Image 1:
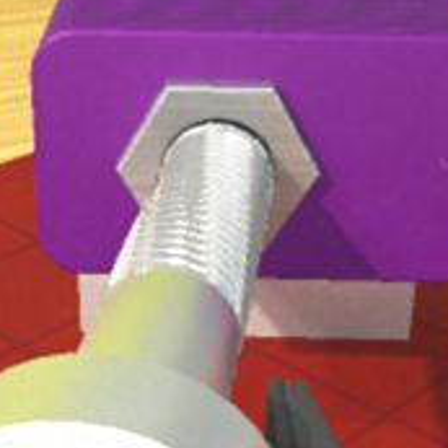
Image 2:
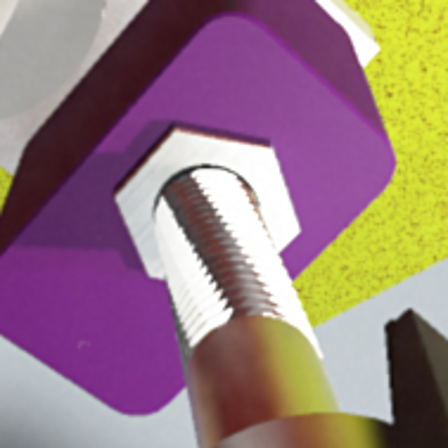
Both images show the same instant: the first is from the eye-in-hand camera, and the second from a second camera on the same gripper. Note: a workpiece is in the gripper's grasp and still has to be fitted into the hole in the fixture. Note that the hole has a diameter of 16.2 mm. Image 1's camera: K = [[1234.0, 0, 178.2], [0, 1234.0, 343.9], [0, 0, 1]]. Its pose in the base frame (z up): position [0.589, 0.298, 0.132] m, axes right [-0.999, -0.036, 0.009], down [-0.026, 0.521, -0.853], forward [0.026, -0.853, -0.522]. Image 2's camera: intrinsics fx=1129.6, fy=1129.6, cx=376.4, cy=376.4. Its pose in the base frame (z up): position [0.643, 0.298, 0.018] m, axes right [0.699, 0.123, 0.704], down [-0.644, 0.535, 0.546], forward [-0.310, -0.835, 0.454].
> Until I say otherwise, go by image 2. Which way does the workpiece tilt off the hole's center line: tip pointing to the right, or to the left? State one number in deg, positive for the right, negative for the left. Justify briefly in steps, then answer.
Tip at (207, 217)
50 mm back along its center line: (257, 386)
If it were straight, that would be at (206, 403)
The difference has a component of 50.7 px to the right
At about 8.99 px/mm, that's 50.7 / 8.99 = 5.6 mm
Its back end leans asin(5.6 / 50) = 6° that way, so its tip points to the left
Answer: -6
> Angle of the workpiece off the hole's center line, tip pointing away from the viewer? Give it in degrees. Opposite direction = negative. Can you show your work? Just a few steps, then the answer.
Tip at (207, 217)
50 mm back along its center line: (257, 386)
If it were straight, that would be at (206, 403)
The difference has a component of 15.3 px toward the viewer
At about 7.46 px/mm, that's 15.3 / 7.46 = 2.1 mm
Its back end leans asin(2.1 / 50) = 2° that way, so its tip points away from the viewer
Answer: 2
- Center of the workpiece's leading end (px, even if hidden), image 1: (217, 177)
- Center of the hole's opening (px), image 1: (217, 173)
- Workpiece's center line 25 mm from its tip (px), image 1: (194, 248)
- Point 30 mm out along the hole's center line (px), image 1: (215, 276)
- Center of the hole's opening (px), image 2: (208, 214)
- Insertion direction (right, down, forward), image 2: [-0.12, -0.54, 0.84]
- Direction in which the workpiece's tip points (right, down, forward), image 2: [-0.24, -0.50, 0.83]
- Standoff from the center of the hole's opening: 1.0 mm
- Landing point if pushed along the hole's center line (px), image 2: (207, 214)
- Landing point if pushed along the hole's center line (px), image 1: (217, 174)
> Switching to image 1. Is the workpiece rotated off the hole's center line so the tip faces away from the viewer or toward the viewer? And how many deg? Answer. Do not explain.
3 deg away
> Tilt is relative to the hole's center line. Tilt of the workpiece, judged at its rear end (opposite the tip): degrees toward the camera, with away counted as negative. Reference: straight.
3°
